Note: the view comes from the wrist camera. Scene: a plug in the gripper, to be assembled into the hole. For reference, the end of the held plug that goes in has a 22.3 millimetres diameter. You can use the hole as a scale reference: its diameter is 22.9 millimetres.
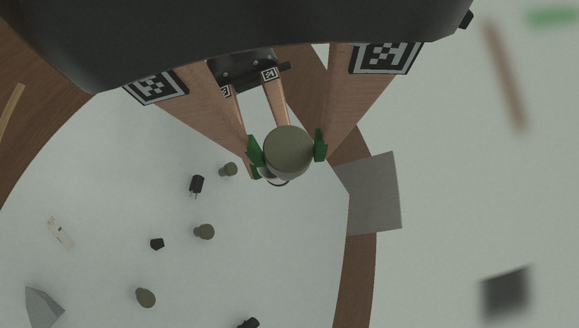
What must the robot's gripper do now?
Swing the plug's tail end 6.1° left and 7.0° down in the image, pivoting on its tip. Move the plug 13.1 mm left and 3.8 mm up in the image. Then slide it straight in.
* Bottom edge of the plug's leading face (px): (287, 180)
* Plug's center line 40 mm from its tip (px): (288, 149)
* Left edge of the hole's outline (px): (257, 164)
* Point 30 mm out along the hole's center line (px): (264, 156)

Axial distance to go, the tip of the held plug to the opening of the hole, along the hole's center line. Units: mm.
Hard to tell when looking along the axis: probably 0 to 11 mm. A look from the side would help.
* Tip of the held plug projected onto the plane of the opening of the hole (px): (287, 169)
